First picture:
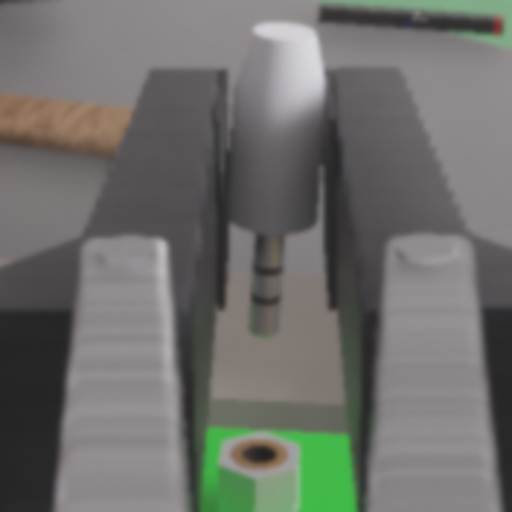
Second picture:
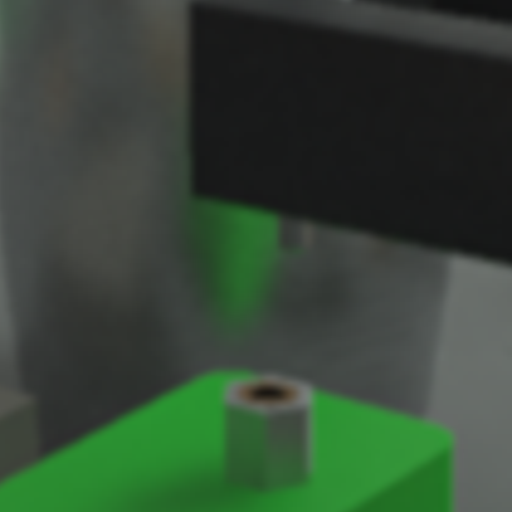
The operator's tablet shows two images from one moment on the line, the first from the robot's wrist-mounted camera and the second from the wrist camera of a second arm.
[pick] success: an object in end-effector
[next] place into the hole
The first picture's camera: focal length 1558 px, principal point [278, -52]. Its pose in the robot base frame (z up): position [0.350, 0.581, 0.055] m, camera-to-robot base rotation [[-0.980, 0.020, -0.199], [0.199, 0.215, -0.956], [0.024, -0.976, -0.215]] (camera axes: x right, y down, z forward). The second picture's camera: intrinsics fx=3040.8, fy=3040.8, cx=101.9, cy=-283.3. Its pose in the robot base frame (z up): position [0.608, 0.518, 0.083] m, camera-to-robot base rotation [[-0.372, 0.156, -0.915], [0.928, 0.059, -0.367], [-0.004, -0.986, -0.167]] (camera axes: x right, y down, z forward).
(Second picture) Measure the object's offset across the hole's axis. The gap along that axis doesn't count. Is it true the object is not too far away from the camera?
Yes

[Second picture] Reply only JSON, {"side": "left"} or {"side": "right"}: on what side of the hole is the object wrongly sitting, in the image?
{"side": "right"}
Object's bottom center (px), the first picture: [263, 333]
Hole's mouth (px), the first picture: [259, 454]
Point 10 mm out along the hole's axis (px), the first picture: [261, 375]
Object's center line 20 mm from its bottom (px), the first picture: [275, 165]
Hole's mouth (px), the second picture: [268, 393]
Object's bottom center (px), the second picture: [294, 248]
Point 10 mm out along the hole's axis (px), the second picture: [268, 303]
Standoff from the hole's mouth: 17 mm
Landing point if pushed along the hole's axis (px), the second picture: [293, 399]
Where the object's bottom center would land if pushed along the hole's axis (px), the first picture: [259, 468]

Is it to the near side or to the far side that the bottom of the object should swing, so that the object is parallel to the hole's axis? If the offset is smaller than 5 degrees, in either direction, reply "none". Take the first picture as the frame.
none
